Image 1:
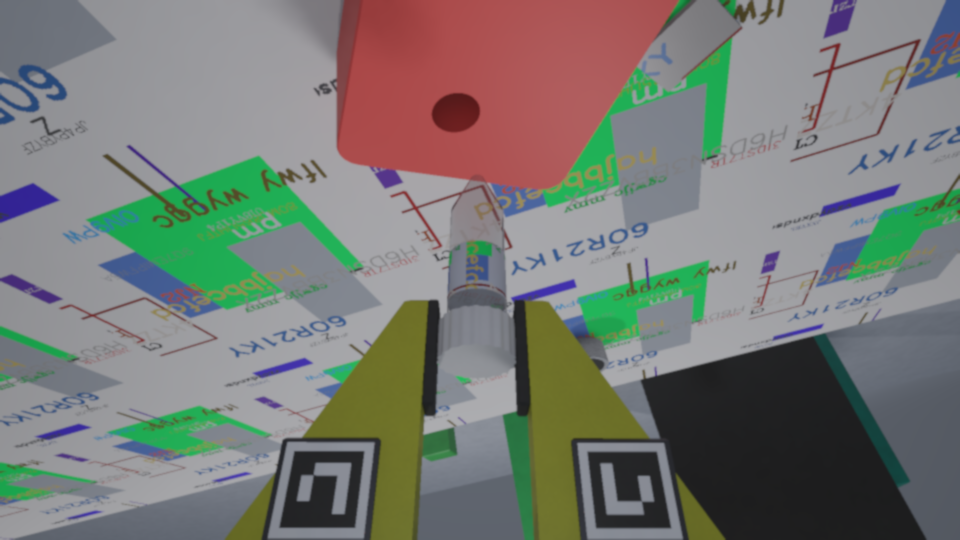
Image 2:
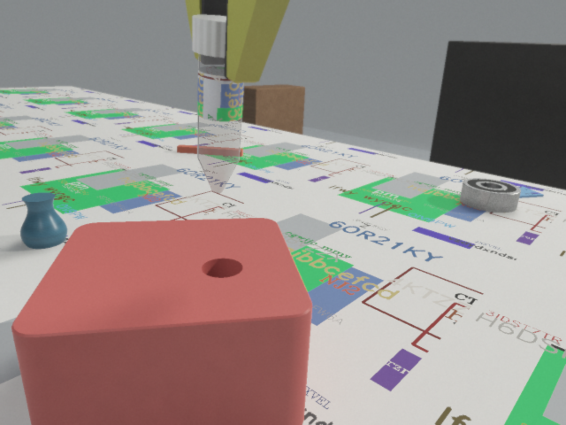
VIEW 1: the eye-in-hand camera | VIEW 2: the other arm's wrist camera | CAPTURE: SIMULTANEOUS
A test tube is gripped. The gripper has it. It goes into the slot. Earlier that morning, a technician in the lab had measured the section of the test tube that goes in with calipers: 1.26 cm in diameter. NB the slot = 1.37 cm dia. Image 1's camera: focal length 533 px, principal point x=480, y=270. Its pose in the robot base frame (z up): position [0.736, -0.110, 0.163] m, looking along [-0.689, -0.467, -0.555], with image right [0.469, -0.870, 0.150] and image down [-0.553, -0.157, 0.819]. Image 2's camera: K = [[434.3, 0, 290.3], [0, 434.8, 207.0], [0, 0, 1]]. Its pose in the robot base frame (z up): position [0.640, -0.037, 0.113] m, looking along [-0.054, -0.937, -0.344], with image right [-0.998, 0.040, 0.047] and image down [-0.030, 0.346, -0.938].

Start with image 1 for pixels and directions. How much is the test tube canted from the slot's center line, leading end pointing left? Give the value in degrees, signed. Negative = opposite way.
-8

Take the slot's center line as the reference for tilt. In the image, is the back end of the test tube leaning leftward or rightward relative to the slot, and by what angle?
Leftward, 8°
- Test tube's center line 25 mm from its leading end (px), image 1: x=477, y=259
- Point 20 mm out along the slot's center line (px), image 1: x=465, y=164
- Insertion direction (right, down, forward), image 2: [-0.05, 0.94, 0.34]

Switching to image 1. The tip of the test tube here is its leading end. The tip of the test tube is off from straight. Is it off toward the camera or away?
away

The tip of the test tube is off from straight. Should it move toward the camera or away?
toward
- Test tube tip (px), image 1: x=477, y=178
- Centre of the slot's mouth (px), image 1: x=456, y=113
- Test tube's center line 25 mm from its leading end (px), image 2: x=220, y=113
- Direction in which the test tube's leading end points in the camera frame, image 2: [-0.11, 0.88, 0.47]
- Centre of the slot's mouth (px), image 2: x=222, y=267
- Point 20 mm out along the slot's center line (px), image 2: x=221, y=211
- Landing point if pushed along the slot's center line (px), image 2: x=218, y=265
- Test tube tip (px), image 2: x=217, y=191
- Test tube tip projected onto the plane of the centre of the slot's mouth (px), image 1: x=463, y=110
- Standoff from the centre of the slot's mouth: 2.62 cm
